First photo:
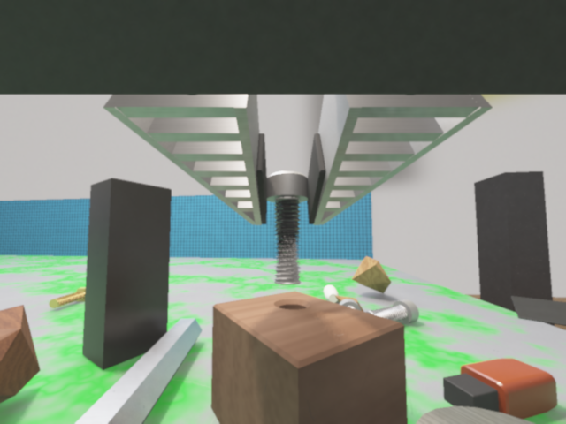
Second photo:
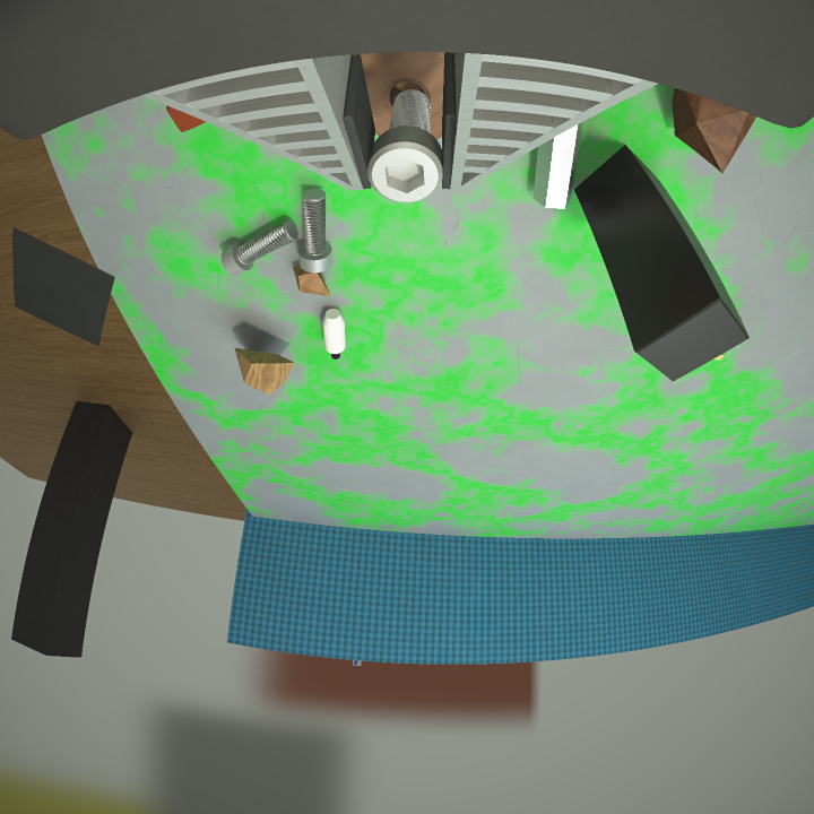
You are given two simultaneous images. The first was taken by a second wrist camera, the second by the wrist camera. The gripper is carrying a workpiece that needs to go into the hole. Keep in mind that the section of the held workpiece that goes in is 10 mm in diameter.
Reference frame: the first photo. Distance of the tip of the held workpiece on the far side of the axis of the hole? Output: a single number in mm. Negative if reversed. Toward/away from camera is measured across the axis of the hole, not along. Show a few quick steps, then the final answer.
The first photo: tip at [287, 283], hole at [292, 303]
The second photo: tip at [412, 104], hole at [407, 99]
Let g be the gap along the axis, d the offset away from the first photo's camera, and s the offset to the right in the first photo
s ≈ -1.8 mm
In the first photo it looks 7.1 mm out along the axis: 0.96 g + 0.27 d = 7.1
In the second photo it looks 1.2 mm out along the axis: 0.33 g + 0.94 d + 0.1 s = 1.2
Solving: g = 7.7 mm, d = -1.3 mm
Answer: -1.3

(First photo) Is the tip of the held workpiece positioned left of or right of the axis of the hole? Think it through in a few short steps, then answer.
Tip at [287, 283], hole at [292, 303]
Gap along the axis ≈ 7.6 mm
Pushed straight in, it lands at [287, 304]
Its miss has a component of 4.9 px left
Scale that way ≈ 2.77 px/mm
Offset = 4.9 / 2.77 = 1.8 mm
Answer: Left

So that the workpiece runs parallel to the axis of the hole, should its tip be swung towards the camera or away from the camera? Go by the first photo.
Away
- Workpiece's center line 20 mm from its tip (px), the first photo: [287, 228]
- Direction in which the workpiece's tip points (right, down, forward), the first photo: [0.00, 0.99, -0.11]
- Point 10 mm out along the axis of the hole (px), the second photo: [405, 110]
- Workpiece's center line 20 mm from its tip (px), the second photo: [409, 134]
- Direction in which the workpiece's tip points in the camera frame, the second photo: [0.05, -0.88, 0.47]
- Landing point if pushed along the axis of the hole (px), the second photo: [413, 95]
